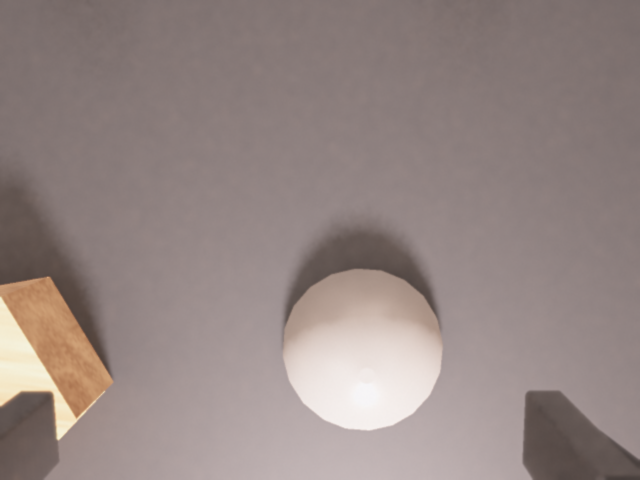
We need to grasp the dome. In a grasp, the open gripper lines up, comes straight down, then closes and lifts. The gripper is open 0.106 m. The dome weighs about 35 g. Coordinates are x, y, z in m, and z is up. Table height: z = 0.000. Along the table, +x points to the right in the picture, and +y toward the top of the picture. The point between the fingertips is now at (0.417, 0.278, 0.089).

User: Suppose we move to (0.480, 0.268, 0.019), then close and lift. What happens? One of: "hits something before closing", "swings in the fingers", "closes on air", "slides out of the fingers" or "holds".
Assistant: hits something before closing

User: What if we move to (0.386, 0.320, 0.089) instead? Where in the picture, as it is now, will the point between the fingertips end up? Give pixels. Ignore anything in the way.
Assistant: (146, 244)

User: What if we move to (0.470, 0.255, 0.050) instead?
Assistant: (475, 439)

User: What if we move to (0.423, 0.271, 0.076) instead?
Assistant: (316, 429)

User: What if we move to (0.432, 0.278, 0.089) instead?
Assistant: (353, 428)

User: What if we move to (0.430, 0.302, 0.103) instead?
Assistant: (347, 346)
